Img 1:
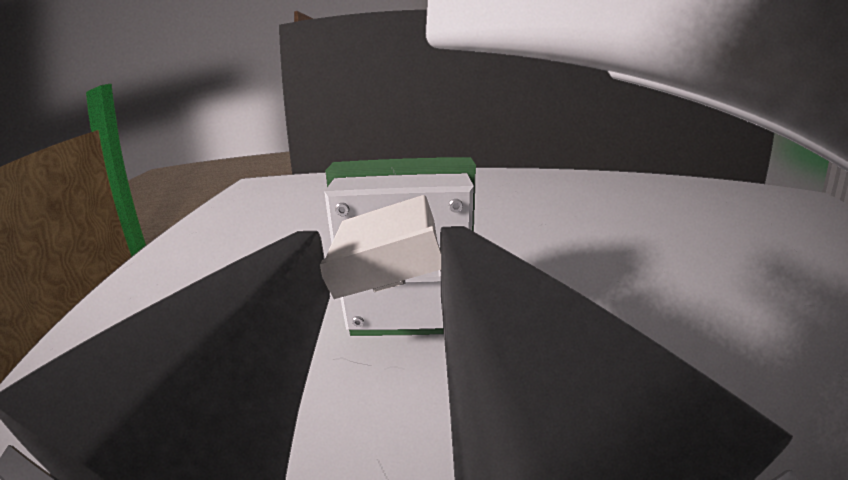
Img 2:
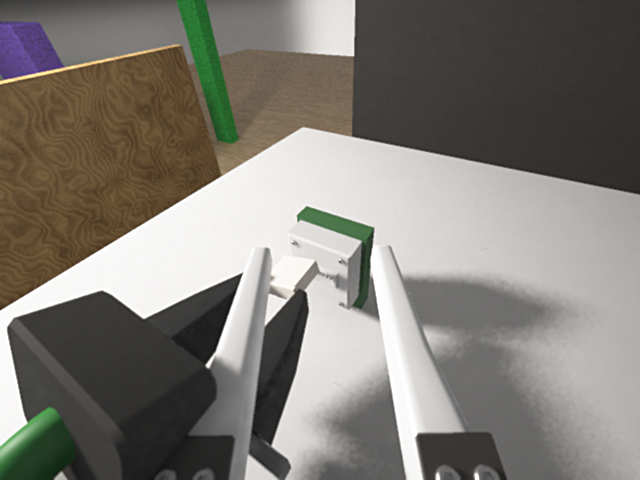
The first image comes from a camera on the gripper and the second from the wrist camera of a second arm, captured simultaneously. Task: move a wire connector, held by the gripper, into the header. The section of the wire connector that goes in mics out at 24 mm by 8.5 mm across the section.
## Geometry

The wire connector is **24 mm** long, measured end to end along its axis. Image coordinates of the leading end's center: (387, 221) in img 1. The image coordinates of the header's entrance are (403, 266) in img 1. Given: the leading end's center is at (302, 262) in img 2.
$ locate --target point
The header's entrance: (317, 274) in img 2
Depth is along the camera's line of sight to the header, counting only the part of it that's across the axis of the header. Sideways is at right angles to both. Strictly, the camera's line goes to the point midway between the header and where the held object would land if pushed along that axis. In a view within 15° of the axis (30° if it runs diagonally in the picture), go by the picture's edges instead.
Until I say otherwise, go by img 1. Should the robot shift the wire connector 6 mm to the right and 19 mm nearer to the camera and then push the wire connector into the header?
Not yet. That move goes the wrong way. Roll the wire connector 16.3° clockwise, as seen from its back end. Move the wire connector 6 mm to the right and 19 mm further from the camera. Then push it straight in.

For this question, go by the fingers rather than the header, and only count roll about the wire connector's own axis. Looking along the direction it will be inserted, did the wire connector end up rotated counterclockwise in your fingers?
Yes
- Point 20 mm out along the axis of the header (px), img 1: (400, 302)
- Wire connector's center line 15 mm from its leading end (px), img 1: (383, 246)
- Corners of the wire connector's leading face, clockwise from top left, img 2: (284, 255), (316, 260), (320, 271), (289, 265)
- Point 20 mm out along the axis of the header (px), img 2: (300, 296)
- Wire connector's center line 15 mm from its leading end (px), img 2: (287, 279)
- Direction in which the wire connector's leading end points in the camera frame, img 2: [0.51, -0.59, 0.63]
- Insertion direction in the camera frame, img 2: [0.52, -0.59, 0.62]
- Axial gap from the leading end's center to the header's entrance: 11 mm
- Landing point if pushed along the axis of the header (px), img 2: (311, 252)
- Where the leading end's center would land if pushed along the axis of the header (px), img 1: (390, 207)

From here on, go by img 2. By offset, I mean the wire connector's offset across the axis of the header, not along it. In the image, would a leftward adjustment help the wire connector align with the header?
No
